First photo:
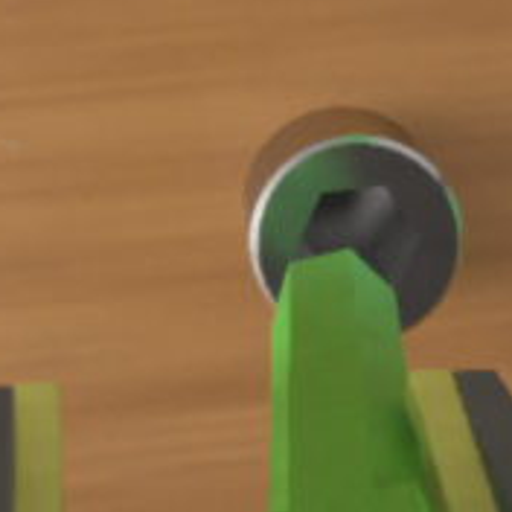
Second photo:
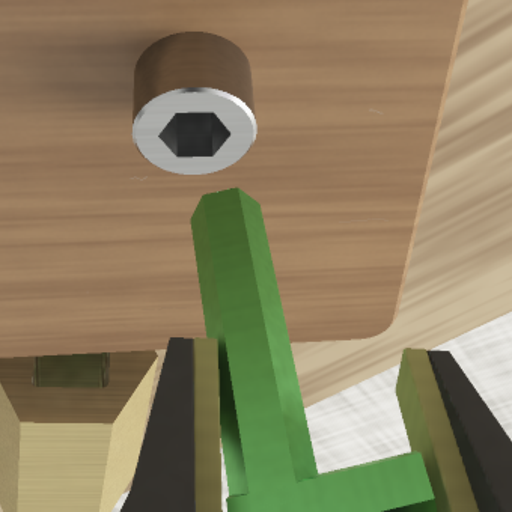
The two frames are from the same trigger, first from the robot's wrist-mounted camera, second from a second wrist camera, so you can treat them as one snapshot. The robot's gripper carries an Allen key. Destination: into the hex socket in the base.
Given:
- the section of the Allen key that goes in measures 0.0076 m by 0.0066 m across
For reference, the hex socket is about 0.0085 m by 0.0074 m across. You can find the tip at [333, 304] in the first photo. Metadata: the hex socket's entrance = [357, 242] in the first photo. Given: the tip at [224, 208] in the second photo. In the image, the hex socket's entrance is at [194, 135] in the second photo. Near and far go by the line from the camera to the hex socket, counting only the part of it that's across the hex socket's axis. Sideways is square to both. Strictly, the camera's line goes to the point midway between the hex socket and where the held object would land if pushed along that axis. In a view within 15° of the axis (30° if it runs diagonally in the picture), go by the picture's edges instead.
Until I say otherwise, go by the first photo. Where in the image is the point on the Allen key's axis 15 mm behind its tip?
[339, 403]

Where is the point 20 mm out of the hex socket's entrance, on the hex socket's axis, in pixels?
[399, 339]

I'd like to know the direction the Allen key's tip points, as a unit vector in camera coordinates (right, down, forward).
[0.05, -0.10, 0.99]

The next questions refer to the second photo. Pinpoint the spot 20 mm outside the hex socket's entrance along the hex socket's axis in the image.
[199, 276]

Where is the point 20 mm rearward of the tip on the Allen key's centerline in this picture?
[253, 369]

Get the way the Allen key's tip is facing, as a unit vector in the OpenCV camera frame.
[-0.18, -0.63, 0.76]

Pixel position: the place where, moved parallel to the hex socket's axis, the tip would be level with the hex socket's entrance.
[220, 132]

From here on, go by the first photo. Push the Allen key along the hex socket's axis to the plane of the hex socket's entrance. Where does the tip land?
[315, 252]

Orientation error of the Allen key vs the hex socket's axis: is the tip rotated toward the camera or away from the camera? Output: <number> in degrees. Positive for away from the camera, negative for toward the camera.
-1

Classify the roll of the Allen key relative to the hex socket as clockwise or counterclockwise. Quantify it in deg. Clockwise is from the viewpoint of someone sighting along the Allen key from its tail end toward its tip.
Counterclockwise, 10°

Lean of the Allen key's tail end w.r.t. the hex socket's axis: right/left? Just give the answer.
Left

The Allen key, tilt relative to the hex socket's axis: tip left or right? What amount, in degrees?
Right, 5°

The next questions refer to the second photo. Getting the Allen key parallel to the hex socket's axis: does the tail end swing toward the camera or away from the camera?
Away

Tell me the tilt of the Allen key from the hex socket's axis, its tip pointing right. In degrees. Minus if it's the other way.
-5

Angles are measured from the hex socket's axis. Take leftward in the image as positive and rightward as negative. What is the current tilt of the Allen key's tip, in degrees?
5°

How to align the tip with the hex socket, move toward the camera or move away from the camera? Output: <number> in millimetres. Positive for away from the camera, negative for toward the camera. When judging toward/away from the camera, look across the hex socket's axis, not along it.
+0.2
